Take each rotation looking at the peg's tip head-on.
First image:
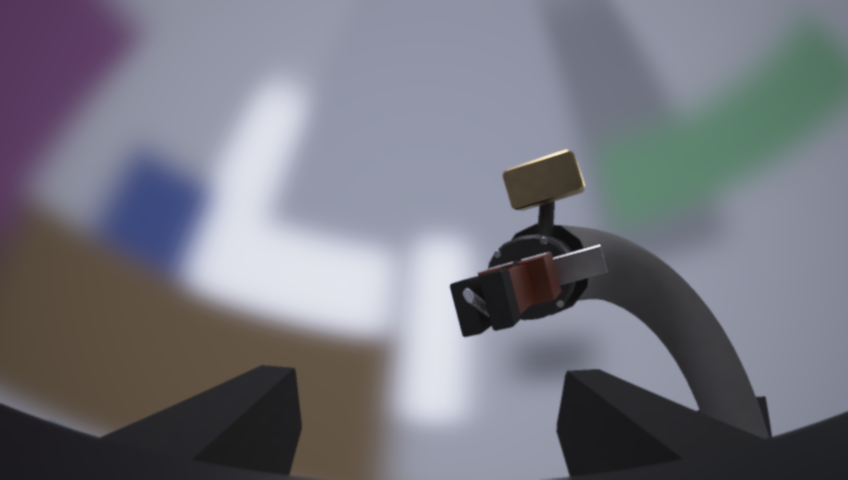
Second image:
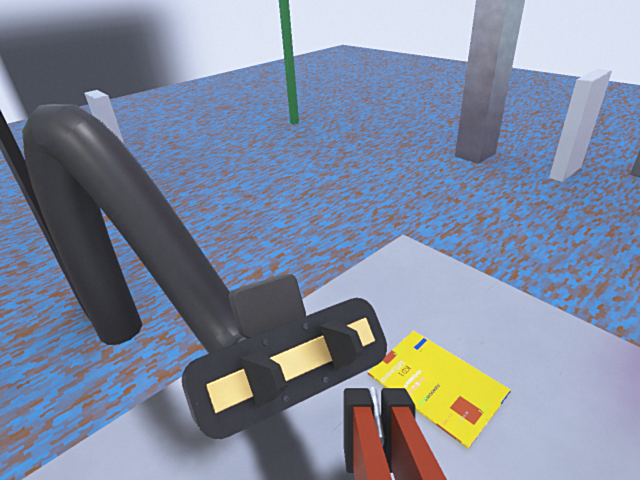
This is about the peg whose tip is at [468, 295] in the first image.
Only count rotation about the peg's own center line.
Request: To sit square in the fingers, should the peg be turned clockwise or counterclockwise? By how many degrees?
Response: clockwise, 20 degrees
